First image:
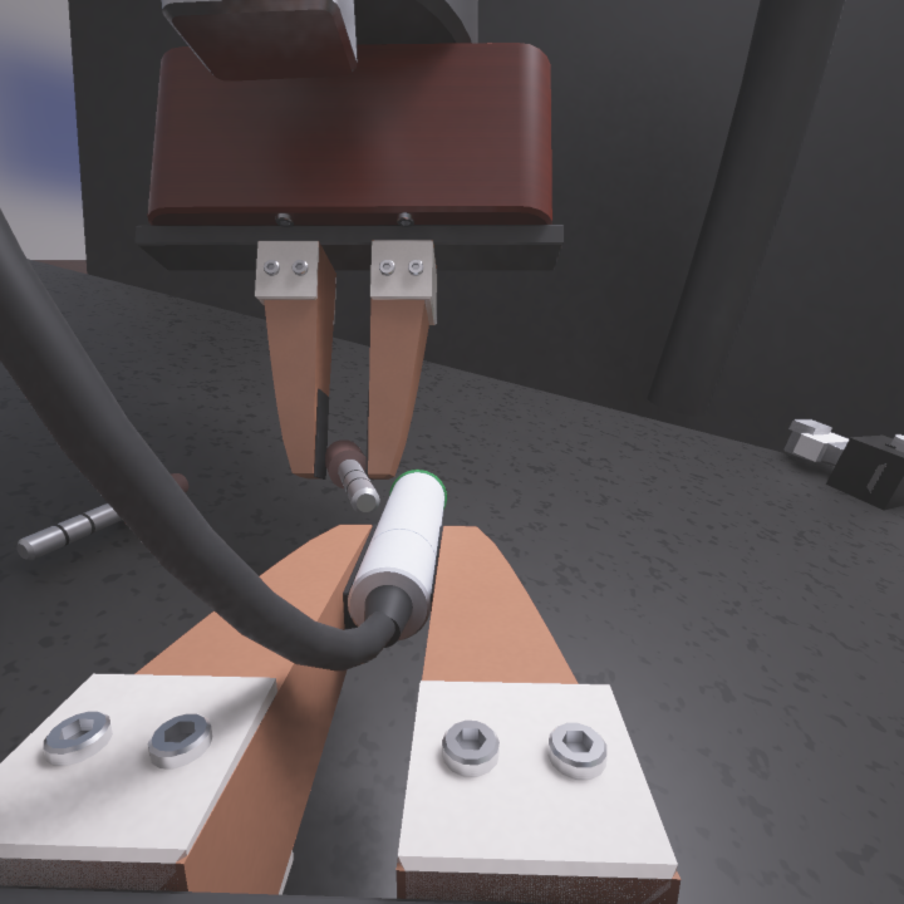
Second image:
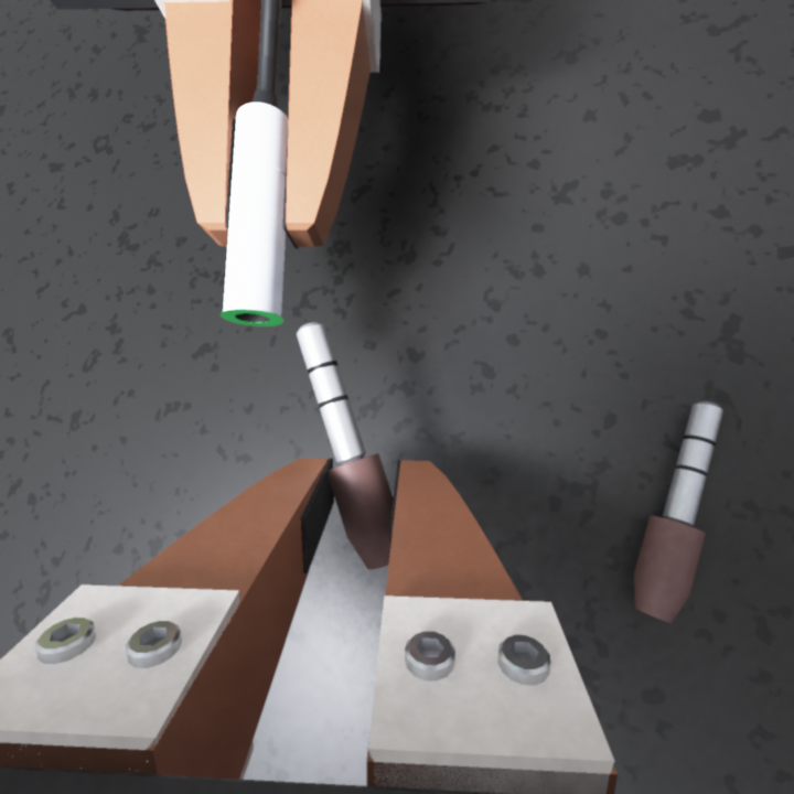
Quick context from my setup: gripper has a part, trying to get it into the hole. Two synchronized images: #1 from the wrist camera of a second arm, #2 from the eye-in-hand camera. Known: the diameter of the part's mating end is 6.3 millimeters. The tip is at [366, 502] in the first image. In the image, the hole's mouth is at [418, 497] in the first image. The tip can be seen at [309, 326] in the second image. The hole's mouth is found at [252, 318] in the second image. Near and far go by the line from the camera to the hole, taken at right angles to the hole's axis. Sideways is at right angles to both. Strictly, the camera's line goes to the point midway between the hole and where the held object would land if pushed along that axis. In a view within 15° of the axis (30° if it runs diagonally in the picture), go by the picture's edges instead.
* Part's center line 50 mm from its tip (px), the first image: [341, 453]
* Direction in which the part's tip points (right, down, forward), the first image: [0.31, 0.22, -0.93]
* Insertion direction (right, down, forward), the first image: [-0.03, 0.25, -0.97]
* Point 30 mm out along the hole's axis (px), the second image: [243, 462]
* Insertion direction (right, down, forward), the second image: [0.02, -0.99, 0.12]
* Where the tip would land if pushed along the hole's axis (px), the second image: [310, 321]
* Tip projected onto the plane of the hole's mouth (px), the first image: [365, 504]
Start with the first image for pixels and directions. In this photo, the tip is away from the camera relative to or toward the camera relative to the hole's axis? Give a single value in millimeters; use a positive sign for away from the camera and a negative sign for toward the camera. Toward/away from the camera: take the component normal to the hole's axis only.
6.1
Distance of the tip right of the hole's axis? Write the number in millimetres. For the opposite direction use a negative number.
-10.2
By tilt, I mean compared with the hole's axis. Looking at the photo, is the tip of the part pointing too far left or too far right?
It's pointing too far right.
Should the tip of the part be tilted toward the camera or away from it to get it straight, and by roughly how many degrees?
Away from the camera, 9°
